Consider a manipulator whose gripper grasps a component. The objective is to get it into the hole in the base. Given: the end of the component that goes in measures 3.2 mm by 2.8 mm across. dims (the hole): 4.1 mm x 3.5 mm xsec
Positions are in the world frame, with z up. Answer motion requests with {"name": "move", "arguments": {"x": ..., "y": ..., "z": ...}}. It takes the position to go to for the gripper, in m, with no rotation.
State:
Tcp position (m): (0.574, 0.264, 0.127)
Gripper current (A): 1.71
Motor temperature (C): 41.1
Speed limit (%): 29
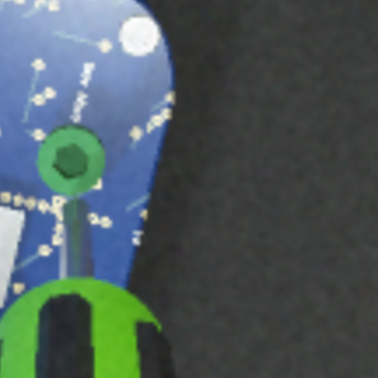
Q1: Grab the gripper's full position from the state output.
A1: (0.574, 0.264, 0.127)
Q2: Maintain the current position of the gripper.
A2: {"name": "move", "arguments": {"x": 0.574, "y": 0.264, "z": 0.127}}
